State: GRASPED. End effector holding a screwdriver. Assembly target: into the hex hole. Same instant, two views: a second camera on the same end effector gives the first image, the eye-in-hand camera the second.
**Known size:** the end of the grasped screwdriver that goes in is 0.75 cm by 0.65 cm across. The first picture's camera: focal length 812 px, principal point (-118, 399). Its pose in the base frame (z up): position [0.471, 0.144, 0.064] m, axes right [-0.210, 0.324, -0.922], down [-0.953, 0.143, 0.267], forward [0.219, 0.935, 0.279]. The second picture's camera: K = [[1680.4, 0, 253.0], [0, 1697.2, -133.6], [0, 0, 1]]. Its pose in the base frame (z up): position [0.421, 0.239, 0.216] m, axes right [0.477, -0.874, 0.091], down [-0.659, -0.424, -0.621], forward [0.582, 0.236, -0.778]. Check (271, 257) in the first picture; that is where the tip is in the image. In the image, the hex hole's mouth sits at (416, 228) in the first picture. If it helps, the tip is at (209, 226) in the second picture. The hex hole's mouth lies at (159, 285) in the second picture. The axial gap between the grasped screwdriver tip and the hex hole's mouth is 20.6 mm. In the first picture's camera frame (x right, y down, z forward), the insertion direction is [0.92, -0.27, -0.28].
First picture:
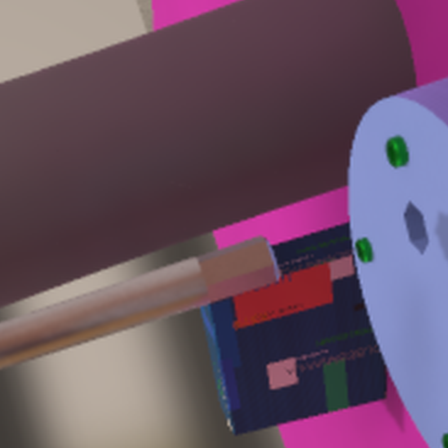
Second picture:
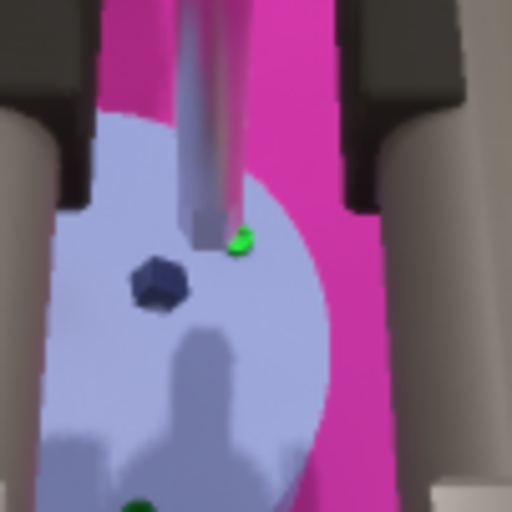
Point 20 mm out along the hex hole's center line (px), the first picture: (272, 270)
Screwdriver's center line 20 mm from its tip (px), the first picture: (137, 301)
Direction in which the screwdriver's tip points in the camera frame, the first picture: [0.90, -0.29, -0.34]
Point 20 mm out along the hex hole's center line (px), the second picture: (167, 211)
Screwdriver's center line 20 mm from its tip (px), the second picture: (211, 136)
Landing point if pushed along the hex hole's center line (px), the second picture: (198, 301)
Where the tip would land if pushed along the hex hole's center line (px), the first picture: (425, 211)
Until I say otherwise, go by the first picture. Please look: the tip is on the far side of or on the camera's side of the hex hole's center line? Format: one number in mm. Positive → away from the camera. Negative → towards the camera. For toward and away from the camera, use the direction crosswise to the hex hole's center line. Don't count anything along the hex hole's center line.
-4.9
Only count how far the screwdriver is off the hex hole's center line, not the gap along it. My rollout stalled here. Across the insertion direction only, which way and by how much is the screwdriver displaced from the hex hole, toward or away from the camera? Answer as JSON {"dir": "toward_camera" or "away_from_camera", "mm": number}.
{"dir": "toward_camera", "mm": 4.9}
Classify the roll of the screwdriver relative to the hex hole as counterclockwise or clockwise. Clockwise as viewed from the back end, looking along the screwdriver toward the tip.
Counterclockwise
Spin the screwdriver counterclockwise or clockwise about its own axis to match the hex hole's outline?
Clockwise
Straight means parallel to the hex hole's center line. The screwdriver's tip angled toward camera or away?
toward
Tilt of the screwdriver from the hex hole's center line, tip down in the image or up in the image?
Up
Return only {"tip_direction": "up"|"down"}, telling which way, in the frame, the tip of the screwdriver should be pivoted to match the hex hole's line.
{"tip_direction": "down"}
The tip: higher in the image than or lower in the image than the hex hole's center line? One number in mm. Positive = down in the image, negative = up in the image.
-1.9
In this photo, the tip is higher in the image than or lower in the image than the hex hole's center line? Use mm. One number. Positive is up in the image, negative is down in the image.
1.9
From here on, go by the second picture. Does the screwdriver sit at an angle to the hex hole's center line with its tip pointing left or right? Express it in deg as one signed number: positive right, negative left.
4
